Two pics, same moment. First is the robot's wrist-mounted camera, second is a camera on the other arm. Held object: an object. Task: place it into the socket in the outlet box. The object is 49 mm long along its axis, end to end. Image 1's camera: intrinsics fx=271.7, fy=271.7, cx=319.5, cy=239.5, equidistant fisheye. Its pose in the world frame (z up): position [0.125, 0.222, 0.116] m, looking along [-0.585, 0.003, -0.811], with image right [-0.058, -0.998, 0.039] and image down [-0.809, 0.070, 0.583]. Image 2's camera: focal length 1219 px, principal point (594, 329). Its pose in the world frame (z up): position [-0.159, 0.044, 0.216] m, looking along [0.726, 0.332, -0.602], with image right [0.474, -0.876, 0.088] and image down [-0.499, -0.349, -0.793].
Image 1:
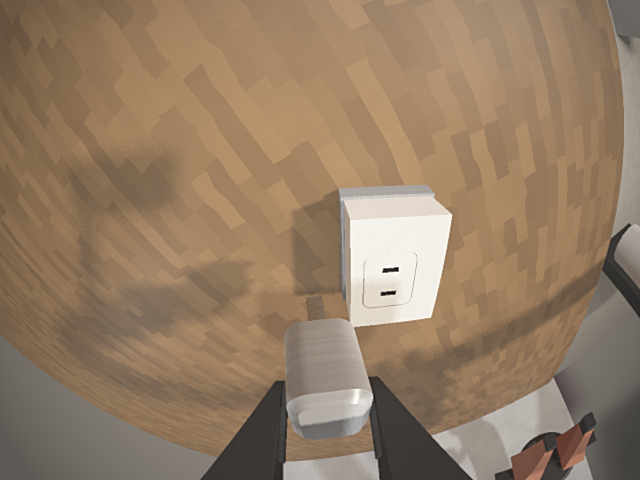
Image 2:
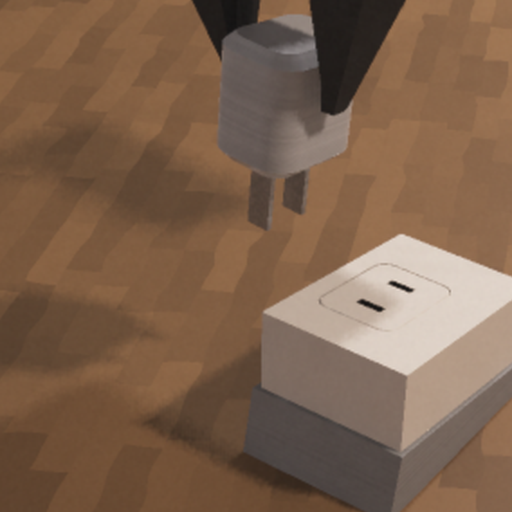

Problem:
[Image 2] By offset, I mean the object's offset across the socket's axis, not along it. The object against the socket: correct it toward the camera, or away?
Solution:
toward the camera
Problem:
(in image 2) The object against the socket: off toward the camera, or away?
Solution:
away
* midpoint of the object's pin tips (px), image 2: (276, 218)
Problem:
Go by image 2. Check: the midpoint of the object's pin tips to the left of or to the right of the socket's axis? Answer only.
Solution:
left
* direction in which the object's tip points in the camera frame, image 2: [-0.22, 0.82, 0.53]
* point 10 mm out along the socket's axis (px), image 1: (395, 296)
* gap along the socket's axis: 10.7 mm
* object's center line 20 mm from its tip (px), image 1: (320, 347)
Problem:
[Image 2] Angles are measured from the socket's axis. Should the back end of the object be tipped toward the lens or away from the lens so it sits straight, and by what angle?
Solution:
Away from the lens, 3°
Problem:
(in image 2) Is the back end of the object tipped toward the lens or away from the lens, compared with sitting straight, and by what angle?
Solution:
Toward the lens, 3°
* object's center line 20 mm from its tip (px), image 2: (283, 147)
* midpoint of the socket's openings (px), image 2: (386, 295)
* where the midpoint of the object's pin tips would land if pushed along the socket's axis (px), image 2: (275, 255)
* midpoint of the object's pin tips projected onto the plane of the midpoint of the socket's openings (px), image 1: (314, 292)
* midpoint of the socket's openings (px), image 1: (389, 282)
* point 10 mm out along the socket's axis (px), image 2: (388, 260)
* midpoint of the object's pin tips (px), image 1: (314, 309)
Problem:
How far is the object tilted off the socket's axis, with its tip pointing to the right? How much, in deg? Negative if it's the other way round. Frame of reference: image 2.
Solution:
-4
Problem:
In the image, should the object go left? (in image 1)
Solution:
No
